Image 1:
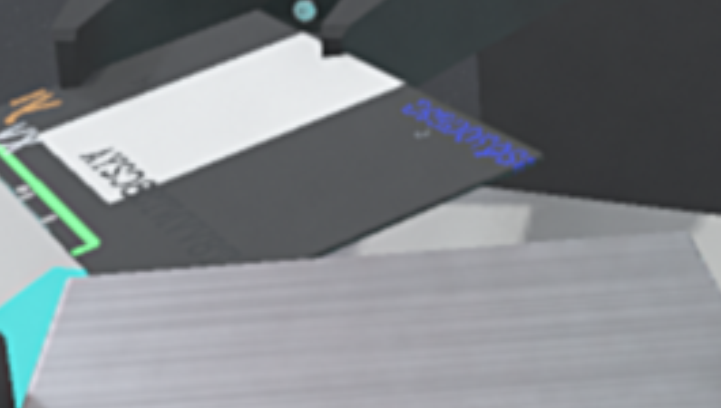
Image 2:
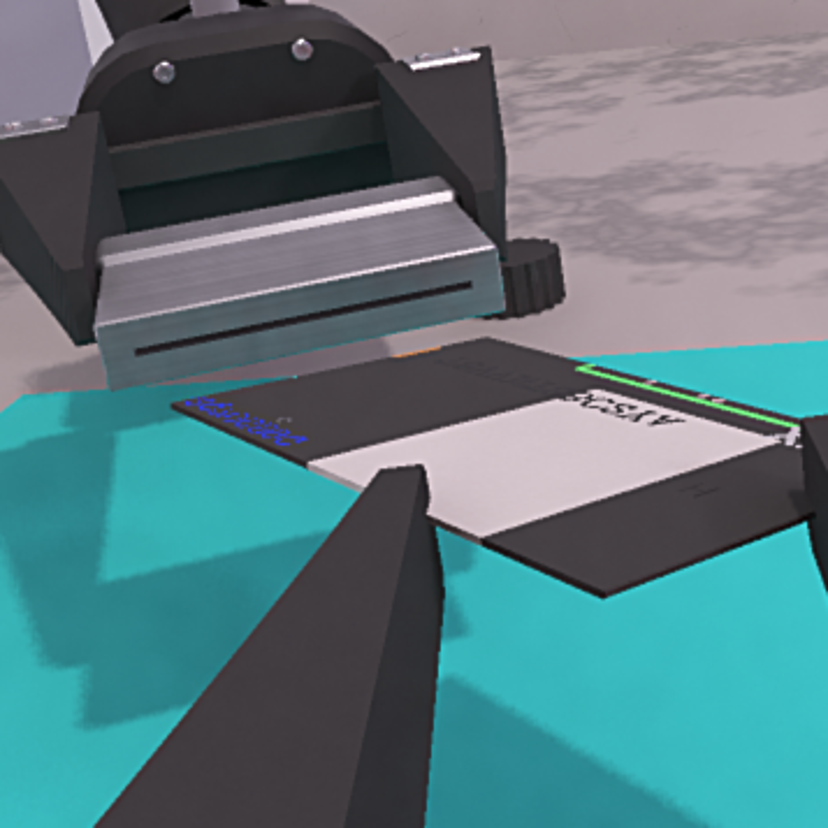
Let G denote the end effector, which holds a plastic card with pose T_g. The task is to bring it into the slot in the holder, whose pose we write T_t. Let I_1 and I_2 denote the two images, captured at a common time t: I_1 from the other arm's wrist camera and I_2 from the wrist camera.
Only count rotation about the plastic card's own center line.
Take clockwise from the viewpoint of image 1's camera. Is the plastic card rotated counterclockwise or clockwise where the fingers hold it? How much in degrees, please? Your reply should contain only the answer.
counterclockwise, 8 deg
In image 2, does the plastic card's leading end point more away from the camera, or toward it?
away
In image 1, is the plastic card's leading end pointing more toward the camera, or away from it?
toward
